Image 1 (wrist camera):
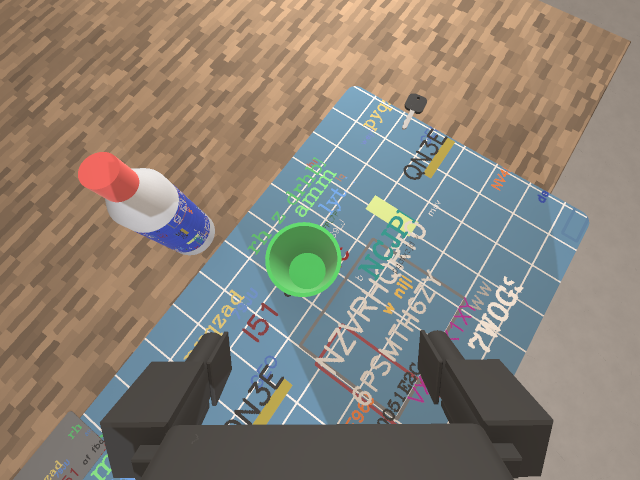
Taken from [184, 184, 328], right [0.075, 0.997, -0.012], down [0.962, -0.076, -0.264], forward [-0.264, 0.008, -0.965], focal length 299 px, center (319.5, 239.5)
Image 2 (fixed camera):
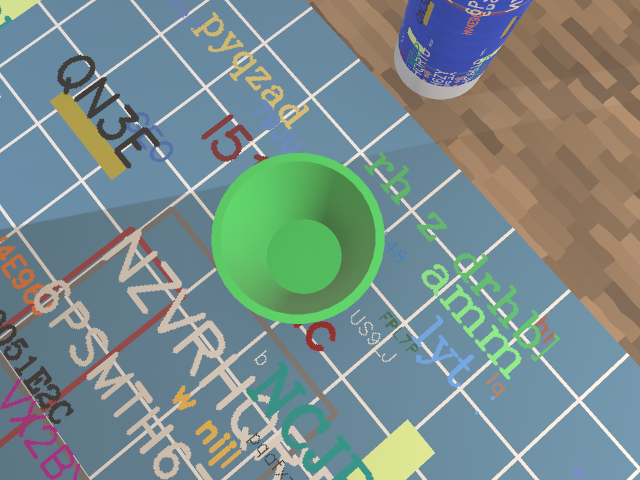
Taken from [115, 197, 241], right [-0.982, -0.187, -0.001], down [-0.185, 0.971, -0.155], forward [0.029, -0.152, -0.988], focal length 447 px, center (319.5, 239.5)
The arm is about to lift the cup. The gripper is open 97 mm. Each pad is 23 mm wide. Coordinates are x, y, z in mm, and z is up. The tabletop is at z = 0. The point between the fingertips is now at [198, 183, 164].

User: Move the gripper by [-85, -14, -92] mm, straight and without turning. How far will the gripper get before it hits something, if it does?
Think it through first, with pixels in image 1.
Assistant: Path of the gripper's tip: [324, 349] to [300, 240]
Height above the table: 164 mm to 72 mm
Nothing is in the way.
Answer: All the way
